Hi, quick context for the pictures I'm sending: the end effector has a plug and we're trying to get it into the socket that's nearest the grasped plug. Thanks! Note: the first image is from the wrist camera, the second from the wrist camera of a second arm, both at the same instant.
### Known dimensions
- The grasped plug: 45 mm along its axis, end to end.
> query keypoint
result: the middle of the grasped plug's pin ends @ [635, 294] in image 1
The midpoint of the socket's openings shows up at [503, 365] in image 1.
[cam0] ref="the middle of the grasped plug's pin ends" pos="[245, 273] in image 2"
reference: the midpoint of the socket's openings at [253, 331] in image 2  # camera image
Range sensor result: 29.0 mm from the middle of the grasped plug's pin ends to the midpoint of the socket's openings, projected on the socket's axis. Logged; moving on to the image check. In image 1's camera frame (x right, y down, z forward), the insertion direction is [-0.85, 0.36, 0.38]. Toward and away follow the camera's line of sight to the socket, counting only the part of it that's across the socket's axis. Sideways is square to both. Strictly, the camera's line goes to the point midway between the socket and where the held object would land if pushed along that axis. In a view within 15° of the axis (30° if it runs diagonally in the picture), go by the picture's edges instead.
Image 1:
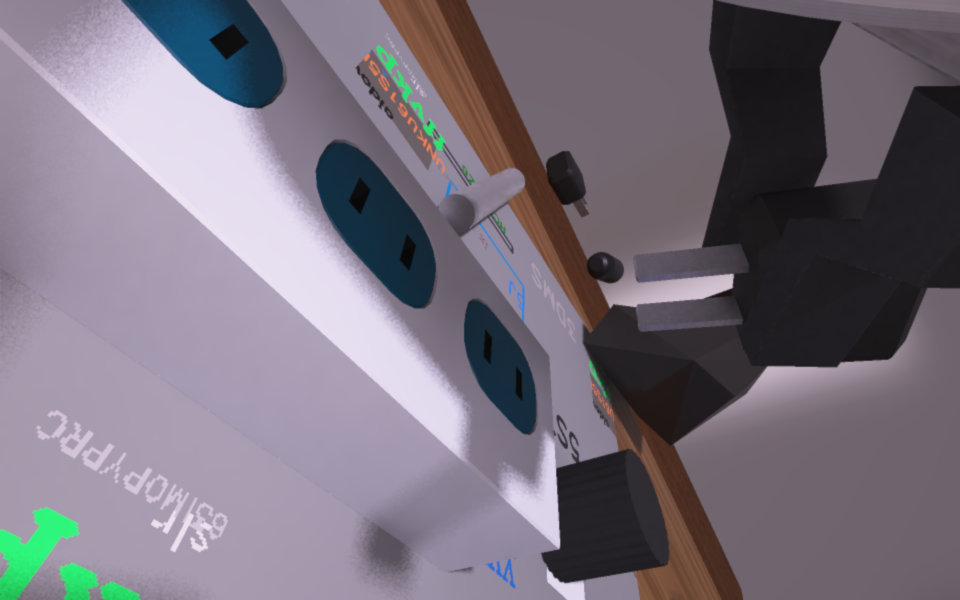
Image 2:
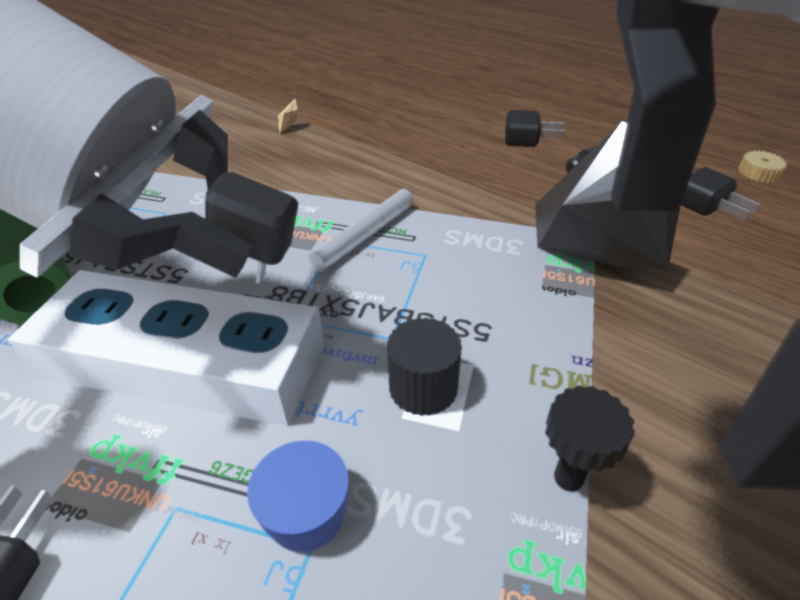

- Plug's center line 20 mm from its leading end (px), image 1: [749, 284]
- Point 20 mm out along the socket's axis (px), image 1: [595, 332]
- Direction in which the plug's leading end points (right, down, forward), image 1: [-0.97, 0.09, 0.24]
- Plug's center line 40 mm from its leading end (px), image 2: [252, 203]
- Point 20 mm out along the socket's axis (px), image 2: [244, 298]
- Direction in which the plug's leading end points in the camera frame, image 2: [-0.29, 0.60, 0.75]
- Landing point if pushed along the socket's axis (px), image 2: [259, 321]
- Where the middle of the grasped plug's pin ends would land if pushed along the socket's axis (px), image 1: [504, 344]

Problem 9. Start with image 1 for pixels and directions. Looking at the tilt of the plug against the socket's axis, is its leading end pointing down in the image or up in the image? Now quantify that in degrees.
Up, 16°

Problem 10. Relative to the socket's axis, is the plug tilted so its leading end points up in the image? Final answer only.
Yes

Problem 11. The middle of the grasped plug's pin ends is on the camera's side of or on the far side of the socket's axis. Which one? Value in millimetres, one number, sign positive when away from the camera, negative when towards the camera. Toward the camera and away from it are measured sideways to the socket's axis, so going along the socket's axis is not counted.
4

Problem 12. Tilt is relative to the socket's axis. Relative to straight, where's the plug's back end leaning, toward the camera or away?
It's leaning away from the camera.

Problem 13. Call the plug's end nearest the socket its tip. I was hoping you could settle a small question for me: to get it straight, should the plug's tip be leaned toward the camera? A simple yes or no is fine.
No

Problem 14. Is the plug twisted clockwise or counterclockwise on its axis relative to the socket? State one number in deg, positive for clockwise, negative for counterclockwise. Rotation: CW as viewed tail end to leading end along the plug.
0

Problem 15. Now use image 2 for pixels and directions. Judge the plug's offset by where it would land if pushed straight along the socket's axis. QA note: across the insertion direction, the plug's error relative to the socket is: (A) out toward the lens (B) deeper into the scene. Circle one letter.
B
